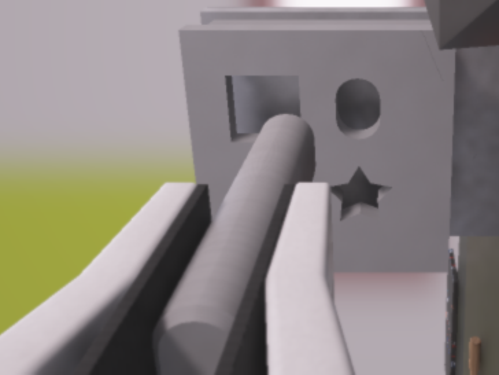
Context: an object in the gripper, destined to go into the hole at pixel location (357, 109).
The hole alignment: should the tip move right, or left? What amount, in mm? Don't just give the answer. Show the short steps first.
Tip at (289, 149), hole at (357, 109)
Gap along the axis ≈ 40.2 mm
Pushed straight in, it lands at (315, 83)
Its miss has a component of 47.6 px left
Scale that way ≈ 3.35 px/mm
Offset = 47.6 / 3.35 = 14.2 mm
Answer: right, 14.2 mm
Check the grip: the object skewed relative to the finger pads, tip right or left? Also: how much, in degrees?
0°
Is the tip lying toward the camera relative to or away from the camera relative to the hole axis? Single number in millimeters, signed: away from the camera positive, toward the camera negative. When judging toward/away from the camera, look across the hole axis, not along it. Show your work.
Tip at (289, 149), hole at (357, 109)
Gap along the axis ≈ 40.2 mm
Pushed straight in, it lands at (315, 83)
Its miss has a component of 14.2 px toward the camera
Scale that way ≈ 3.11 px/mm
Offset = 14.2 / 3.11 = 4.6 mm
Answer: -4.6
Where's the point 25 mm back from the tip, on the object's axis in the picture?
(262, 218)
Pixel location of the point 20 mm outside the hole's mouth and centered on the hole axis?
(352, 140)
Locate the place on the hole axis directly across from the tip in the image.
(346, 182)
